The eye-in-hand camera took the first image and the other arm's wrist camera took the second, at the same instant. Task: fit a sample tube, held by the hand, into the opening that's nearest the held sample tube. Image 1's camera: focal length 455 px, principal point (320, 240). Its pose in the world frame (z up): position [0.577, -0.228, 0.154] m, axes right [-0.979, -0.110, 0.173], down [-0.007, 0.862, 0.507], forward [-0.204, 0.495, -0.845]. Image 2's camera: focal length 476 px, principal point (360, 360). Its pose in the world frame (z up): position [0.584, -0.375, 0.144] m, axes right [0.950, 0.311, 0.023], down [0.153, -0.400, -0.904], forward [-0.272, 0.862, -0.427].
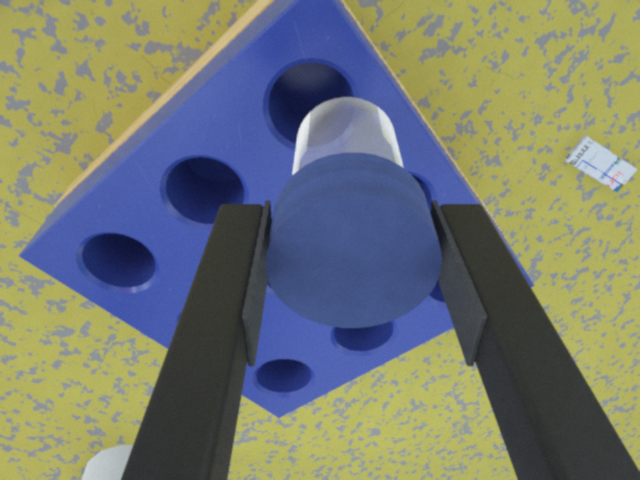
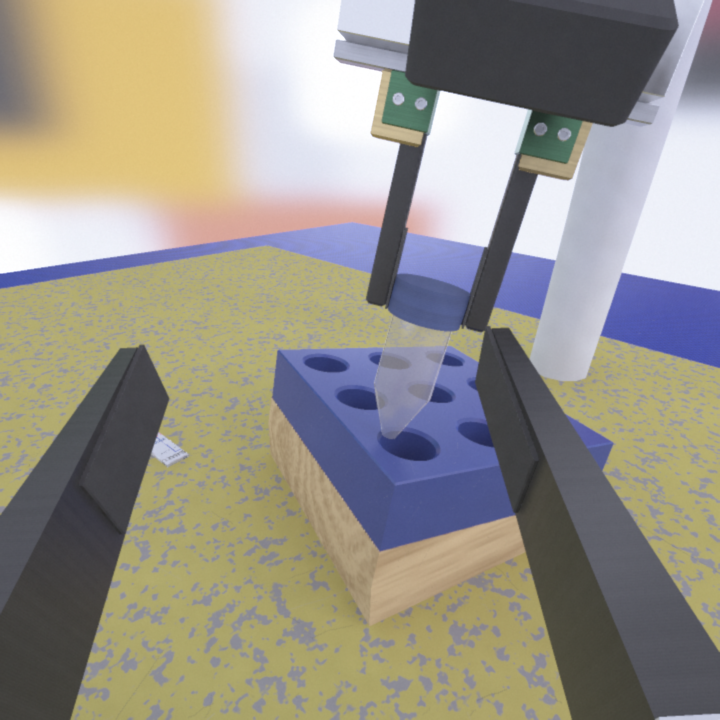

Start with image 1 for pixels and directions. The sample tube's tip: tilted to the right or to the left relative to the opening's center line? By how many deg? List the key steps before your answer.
Tip at (344, 110)
50 mm back along its center line: (349, 200)
If it were straight, that would be at (364, 196)
The difference has a component of 16.1 px to the left
At about 4.61 px/mm, that's 16.1 / 4.61 = 3.5 mm
Its tail end leans asin(3.5 / 50) = 4° that way, so its tip points to the right
Answer: right, 4 degrees
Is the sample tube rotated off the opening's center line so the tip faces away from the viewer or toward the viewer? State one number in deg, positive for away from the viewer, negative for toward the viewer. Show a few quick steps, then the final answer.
Tip at (344, 110)
50 mm back along its center line: (349, 200)
If it were straight, that would be at (364, 196)
The difference has a component of 1.3 px away from the viewer
At about 3.89 px/mm, that's 1.3 / 3.89 = 0.3 mm
Its tail end leans asin(0.3 / 50) = 0° that way
Answer: 0
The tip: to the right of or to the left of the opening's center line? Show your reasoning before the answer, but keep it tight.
Tip at (344, 110), opening at (311, 108)
Gap along the axis ≈ 1.2 mm
Pushed straight in, it lands at (343, 109)
Its miss has a component of 31.2 px to the right
Scale that way ≈ 3.27 px/mm
Offset = 31.2 / 3.27 = 9.5 mm
Answer: right
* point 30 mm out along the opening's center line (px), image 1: (315, 152)
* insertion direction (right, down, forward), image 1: [-0.05, -0.60, 0.80]
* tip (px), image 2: (388, 435)
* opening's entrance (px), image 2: (408, 442)
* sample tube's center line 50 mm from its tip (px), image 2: (418, 335)
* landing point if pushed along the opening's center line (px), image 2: (388, 437)
